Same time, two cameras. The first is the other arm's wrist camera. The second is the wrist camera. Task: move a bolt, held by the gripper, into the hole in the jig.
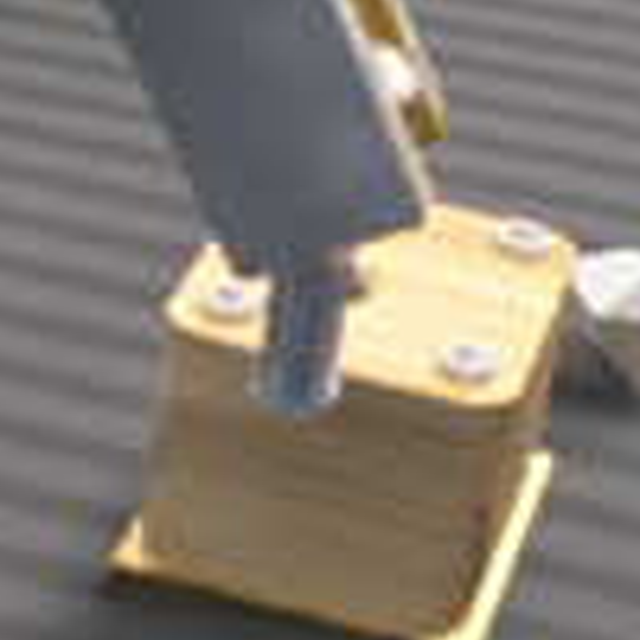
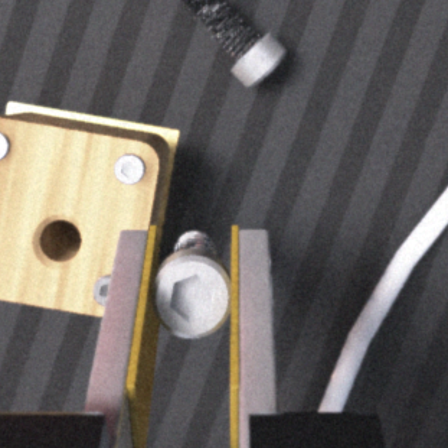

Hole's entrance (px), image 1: (329, 279)
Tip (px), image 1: (290, 396)
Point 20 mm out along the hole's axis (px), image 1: (357, 99)
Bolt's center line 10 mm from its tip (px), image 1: (306, 305)
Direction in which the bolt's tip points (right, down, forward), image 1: [-0.11, 0.82, 0.57]
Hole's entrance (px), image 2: (59, 242)
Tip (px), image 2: (194, 250)
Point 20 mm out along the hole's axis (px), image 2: (33, 267)
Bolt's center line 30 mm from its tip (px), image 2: (192, 290)
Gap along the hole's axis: 1.8 mm
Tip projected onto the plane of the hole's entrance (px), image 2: (195, 248)
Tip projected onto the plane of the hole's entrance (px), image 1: (288, 412)
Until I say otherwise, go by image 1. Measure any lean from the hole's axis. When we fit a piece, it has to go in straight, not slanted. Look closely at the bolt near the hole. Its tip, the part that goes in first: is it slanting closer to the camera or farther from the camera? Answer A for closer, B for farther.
B
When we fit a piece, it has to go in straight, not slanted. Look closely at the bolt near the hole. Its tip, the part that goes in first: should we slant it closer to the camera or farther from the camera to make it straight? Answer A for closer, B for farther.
A
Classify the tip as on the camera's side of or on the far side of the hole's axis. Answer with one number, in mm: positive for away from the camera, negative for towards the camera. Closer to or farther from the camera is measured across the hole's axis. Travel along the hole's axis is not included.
-26.7
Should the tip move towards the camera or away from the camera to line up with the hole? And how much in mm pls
Away, 26.7 mm
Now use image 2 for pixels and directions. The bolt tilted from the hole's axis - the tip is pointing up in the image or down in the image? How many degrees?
Down, 1°
